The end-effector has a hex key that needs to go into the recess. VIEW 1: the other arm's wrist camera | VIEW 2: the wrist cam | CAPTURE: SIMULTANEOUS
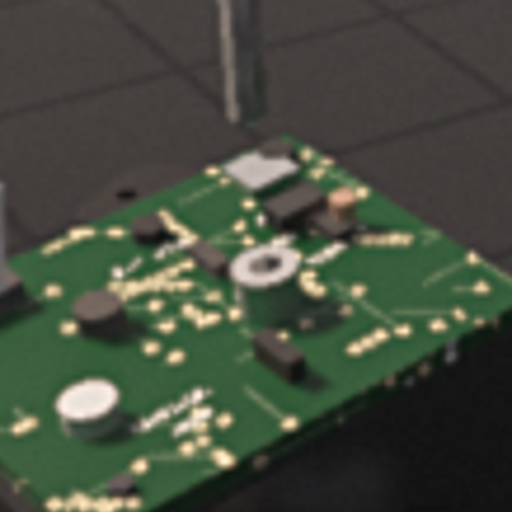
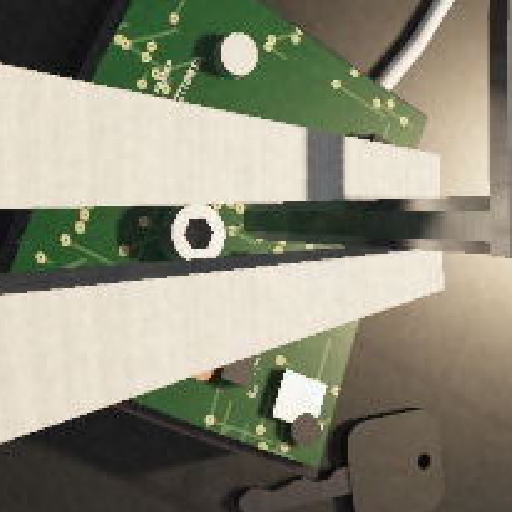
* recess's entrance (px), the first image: (265, 264)
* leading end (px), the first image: (247, 117)
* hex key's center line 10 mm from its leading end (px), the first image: (243, 54)
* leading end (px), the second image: (257, 220)
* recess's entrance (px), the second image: (198, 233)
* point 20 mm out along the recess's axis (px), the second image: (247, 226)
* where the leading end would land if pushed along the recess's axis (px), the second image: (192, 229)
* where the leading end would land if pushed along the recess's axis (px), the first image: (270, 268)

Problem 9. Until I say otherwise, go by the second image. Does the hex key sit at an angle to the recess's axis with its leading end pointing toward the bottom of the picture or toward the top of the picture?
up

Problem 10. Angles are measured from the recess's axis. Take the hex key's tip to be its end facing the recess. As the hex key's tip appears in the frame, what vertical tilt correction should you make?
Tip tilted down

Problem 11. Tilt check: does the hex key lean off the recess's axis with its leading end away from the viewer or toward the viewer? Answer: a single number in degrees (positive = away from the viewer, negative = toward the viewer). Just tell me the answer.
2

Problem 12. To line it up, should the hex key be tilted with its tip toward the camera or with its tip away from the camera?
Tilt it 2° with its tip toward the camera.

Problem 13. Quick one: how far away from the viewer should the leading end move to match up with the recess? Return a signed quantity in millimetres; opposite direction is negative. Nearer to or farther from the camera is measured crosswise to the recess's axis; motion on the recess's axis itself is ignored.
1

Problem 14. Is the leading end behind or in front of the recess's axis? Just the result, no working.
in front

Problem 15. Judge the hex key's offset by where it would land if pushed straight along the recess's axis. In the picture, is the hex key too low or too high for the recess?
It's too high in the picture.

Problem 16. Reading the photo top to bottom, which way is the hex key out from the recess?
Toward the top

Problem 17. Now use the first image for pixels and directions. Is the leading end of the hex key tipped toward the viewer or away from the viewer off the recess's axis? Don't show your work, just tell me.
toward

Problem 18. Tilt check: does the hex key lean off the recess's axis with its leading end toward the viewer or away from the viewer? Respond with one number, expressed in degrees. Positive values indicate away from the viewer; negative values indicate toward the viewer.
-2
